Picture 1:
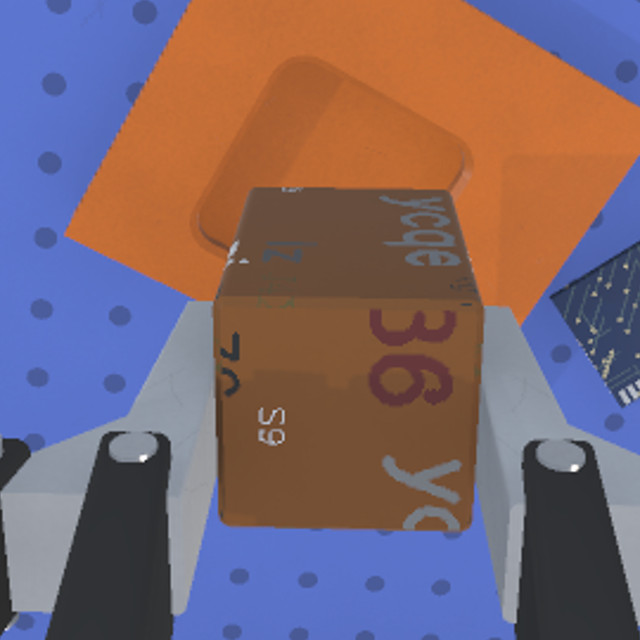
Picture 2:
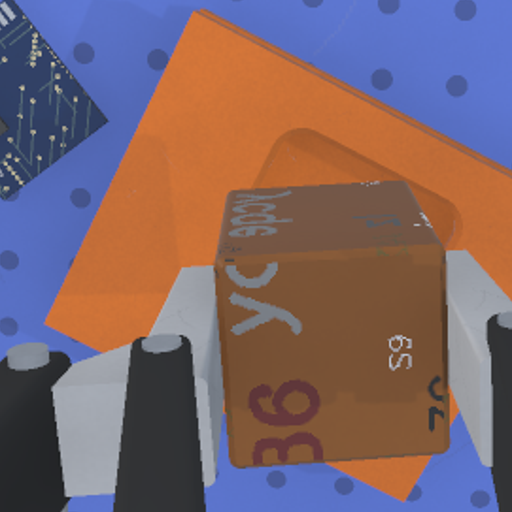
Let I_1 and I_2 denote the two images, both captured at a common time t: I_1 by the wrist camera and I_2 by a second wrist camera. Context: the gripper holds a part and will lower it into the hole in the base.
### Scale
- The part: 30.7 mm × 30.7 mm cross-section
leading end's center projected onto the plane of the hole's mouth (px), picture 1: (334, 218)
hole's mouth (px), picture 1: (332, 194)
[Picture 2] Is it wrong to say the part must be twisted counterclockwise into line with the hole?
Yes
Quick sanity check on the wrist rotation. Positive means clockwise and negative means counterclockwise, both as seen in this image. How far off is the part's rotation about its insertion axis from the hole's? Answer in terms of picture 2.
-30°
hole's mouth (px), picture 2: (333, 254)
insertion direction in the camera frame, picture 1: [-0.08, -0.31, 0.95]
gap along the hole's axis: 26.2 mm
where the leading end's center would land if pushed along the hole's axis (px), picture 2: (330, 232)
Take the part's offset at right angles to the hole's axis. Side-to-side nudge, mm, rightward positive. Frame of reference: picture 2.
1.5 mm
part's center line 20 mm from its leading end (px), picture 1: (347, 339)
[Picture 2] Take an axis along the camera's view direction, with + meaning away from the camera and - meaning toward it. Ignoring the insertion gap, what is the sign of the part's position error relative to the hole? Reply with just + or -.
-
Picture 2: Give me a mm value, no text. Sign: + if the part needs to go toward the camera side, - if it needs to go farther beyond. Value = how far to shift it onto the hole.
-4.4
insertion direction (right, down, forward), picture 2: [0.05, -0.24, 0.97]
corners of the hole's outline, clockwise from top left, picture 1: (293, 51), (477, 155), (367, 324), (187, 233)
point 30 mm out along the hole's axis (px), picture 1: (348, 262)
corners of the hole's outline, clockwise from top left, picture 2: (291, 125), (465, 216), (373, 376), (205, 291)
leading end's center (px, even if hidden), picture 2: (322, 270)
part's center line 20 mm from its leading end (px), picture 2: (328, 309)
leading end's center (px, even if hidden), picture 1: (348, 280)
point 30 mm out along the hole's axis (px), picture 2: (324, 303)
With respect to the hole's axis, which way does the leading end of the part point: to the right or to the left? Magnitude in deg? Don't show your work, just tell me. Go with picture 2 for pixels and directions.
6° left
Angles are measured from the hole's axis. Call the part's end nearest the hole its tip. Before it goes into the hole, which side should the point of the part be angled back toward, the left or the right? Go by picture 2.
It should be angled back toward the right.
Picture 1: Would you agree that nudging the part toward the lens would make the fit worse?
No
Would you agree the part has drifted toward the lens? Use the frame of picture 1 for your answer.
No
